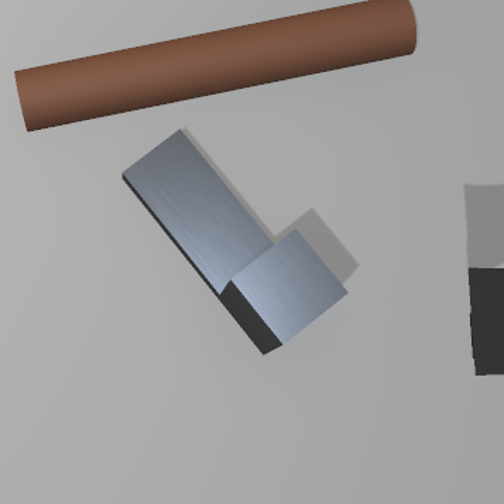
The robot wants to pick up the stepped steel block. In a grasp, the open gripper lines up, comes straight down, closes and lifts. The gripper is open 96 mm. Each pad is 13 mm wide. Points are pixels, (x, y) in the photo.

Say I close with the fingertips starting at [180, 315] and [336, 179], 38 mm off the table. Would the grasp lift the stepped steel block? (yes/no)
yes
